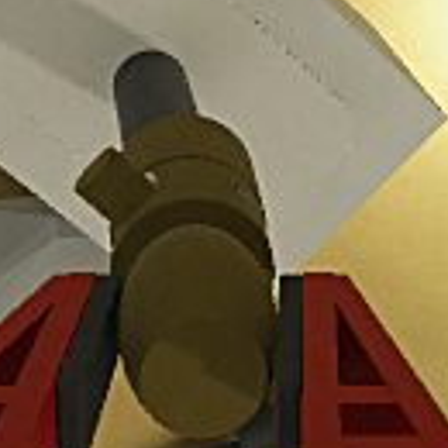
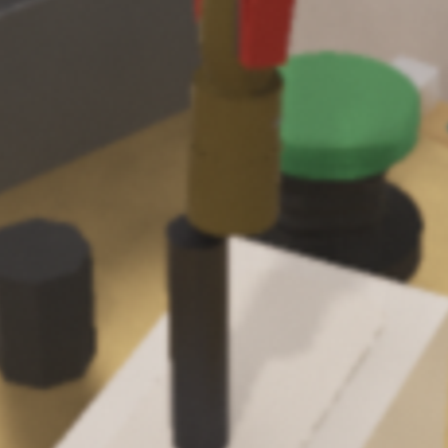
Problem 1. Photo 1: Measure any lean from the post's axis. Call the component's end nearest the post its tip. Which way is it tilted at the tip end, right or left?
right
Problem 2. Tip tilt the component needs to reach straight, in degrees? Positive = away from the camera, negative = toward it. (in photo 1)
-4.9°
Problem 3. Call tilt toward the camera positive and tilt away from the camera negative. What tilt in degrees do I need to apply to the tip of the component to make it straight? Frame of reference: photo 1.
+4.9°
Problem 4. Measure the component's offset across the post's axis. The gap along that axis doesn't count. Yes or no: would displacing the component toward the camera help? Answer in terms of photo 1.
No
